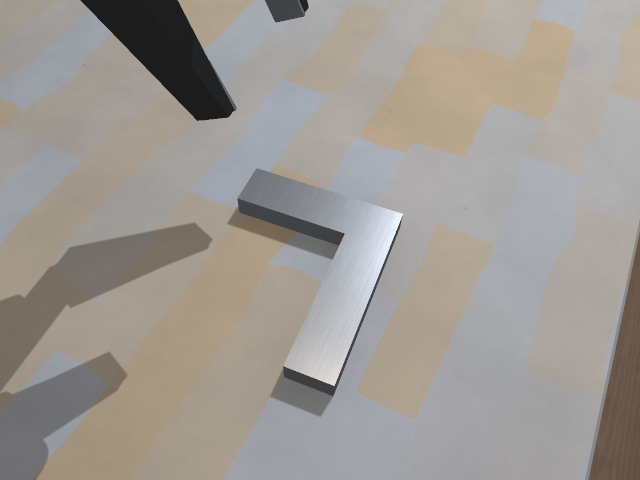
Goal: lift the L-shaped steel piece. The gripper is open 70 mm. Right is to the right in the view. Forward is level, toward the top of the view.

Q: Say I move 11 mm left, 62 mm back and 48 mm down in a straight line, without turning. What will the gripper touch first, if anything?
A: Nothing
